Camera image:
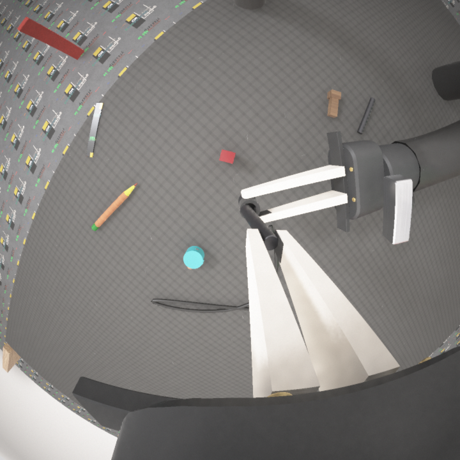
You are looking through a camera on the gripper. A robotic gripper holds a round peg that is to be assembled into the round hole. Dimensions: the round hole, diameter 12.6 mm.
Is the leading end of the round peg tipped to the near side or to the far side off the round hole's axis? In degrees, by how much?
Near side, 3°

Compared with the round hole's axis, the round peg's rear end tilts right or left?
Right

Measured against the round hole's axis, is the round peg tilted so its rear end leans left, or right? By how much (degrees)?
Right, 7°

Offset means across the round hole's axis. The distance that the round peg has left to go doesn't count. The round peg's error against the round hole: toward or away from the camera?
Toward

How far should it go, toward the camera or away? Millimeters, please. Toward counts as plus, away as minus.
-2.1 mm
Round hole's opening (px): [250, 210]
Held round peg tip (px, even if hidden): [245, 209]
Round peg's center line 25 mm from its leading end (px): [252, 218]
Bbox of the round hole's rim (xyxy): [243, 203, 256, 216]
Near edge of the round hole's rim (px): [248, 203]
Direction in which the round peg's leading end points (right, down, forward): [-0.13, -0.35, 0.93]
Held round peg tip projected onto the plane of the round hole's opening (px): [245, 209]
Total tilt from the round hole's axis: 8°
